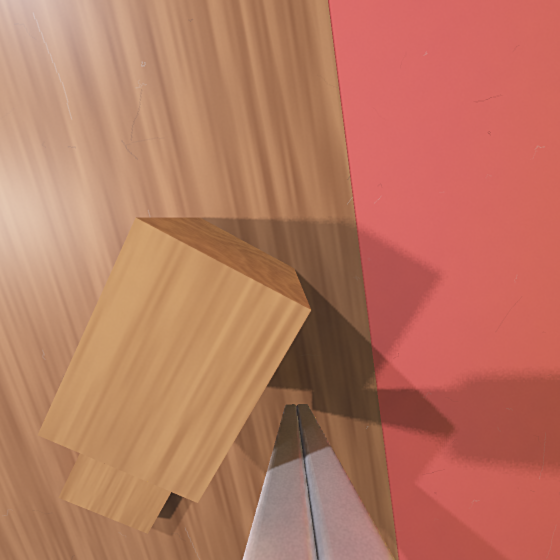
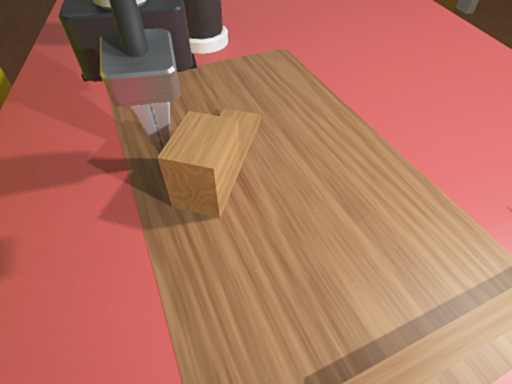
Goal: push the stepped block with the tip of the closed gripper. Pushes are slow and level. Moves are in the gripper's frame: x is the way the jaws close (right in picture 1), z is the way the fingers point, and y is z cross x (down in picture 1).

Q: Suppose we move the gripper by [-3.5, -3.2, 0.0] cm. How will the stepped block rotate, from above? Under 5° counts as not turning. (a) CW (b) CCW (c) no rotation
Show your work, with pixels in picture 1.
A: The push goes from [296, 413] to [223, 355].
In picture 1, it goes mostly left.
The center of mass is at [187, 352]. Projected to the push's height, it's at [197, 337].
The push's line passes through the center of mass.
Pushing left, through the center of mass, slides it with almost no turn.
Answer: c
